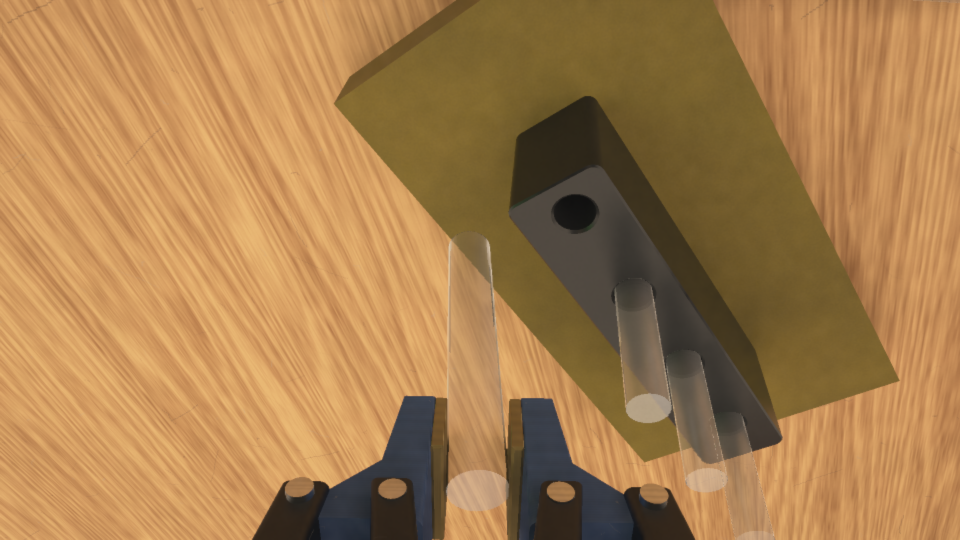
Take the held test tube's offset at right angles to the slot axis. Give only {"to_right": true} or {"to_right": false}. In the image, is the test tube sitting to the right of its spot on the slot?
{"to_right": false}

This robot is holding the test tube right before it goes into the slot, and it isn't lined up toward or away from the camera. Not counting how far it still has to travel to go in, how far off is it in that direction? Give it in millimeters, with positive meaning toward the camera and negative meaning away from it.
-5 mm

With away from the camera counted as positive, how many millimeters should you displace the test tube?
-5 mm

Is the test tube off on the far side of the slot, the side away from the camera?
Yes

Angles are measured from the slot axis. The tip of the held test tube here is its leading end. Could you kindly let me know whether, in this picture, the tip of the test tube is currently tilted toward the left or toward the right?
The tip is tilted toward the left.

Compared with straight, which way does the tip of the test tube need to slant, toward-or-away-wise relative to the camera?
Toward the camera
